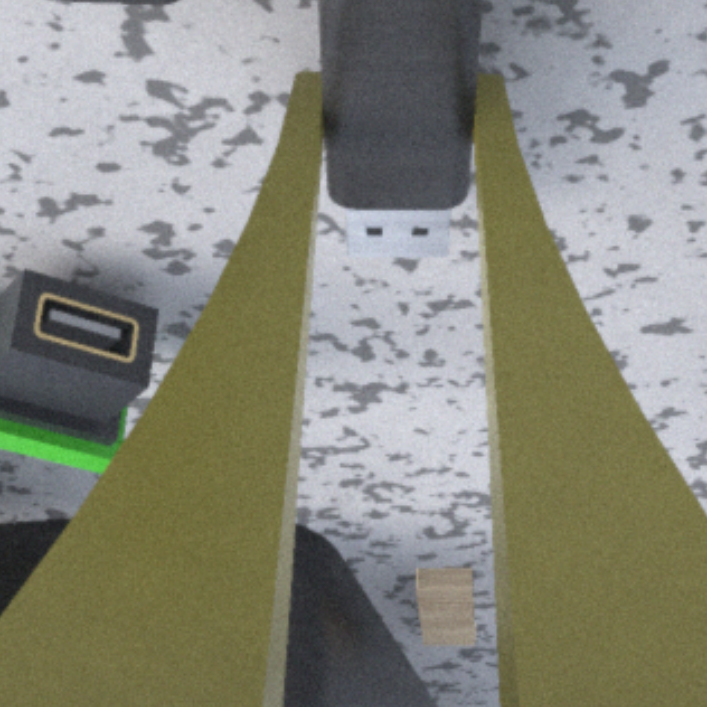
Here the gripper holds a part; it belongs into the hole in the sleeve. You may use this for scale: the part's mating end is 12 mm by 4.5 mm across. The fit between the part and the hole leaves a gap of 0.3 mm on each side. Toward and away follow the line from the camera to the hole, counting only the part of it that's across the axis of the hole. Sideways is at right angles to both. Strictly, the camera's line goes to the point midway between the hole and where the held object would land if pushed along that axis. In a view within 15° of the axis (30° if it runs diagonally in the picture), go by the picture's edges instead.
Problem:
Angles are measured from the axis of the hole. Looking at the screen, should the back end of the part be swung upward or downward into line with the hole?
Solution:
downward
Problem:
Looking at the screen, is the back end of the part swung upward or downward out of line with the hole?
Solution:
upward
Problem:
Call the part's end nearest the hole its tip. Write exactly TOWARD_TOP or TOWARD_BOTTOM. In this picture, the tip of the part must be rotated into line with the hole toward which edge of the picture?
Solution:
TOWARD_TOP
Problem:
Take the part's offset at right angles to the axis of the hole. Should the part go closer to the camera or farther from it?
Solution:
Closer
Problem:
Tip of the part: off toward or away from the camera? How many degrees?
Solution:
Away, 20°
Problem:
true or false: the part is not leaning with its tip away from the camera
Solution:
false
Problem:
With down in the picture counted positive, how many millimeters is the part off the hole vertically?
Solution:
17 mm
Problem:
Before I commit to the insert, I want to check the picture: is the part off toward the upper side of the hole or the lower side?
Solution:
It's off toward the lower side in the picture.
